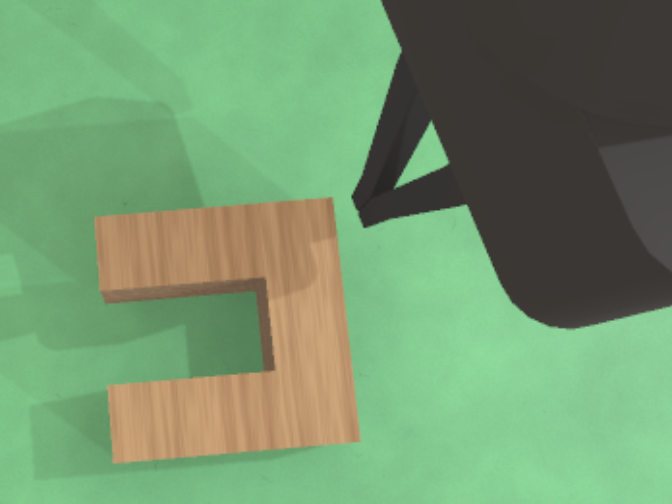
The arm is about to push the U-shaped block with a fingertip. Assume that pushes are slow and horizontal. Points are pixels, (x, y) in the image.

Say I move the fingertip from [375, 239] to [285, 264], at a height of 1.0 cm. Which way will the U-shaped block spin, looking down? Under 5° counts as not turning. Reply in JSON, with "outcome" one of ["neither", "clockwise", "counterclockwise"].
{"outcome": "counterclockwise"}
